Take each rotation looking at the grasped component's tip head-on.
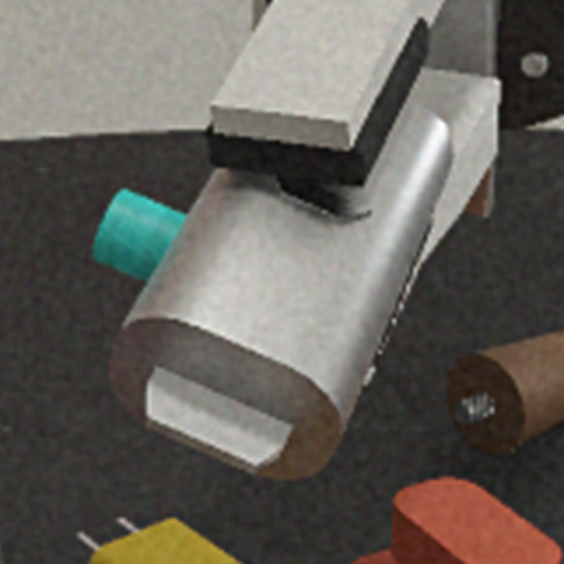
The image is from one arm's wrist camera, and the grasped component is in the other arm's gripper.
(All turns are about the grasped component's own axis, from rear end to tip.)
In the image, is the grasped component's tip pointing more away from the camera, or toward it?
toward
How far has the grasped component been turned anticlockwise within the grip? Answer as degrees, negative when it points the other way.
-21
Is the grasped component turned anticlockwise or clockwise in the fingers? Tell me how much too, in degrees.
21° clockwise
